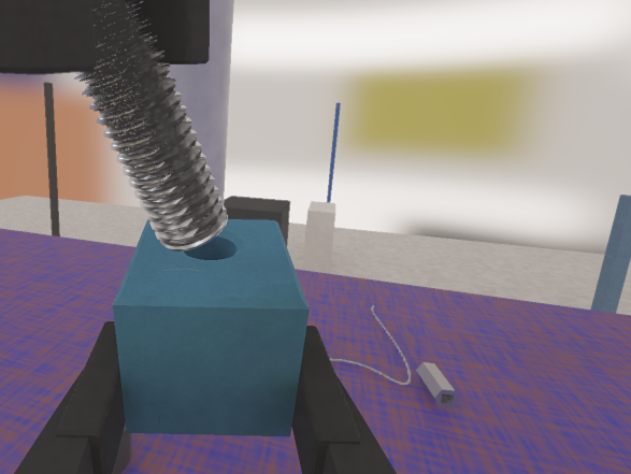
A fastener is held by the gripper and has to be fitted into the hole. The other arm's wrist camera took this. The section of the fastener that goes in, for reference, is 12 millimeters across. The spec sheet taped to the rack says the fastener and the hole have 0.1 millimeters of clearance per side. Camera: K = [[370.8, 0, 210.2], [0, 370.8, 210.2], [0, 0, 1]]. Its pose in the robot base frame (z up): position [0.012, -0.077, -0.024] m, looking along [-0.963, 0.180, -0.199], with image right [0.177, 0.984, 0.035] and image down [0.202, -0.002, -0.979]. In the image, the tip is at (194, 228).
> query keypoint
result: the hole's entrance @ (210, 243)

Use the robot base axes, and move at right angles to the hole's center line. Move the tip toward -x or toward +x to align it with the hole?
-x

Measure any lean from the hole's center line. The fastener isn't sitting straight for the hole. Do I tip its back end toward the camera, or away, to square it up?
Away

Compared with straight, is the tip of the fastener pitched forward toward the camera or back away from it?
The tip is pitched back away from the camera.

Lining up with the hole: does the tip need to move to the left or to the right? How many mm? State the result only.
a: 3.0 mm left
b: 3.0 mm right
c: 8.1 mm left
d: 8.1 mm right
b

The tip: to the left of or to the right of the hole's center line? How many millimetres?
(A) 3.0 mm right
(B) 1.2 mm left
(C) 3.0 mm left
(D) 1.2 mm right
C

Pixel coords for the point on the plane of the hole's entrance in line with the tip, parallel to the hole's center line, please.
(194, 299)

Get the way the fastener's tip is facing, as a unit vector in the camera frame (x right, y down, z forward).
[0.33, 0.81, 0.49]

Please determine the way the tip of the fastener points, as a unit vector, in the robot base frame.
[-0.25, 0.41, -0.87]

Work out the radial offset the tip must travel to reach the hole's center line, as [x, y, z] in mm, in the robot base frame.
[-19.5, 6.1, 4.3]

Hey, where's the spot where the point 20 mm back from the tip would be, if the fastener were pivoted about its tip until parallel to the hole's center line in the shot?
(194, 100)

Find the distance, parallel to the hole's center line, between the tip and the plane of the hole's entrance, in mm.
13.7 mm

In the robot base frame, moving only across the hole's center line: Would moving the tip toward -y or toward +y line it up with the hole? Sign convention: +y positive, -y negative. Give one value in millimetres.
6.1

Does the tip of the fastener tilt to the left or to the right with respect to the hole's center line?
right

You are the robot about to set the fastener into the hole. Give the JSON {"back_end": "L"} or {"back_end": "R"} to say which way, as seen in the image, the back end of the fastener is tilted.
{"back_end": "L"}

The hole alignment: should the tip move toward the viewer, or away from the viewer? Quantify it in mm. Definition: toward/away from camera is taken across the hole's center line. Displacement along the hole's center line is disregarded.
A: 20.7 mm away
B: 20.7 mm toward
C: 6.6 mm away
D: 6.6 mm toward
A

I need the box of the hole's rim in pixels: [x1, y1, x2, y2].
[183, 231, 237, 256]

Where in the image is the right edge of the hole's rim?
(237, 243)
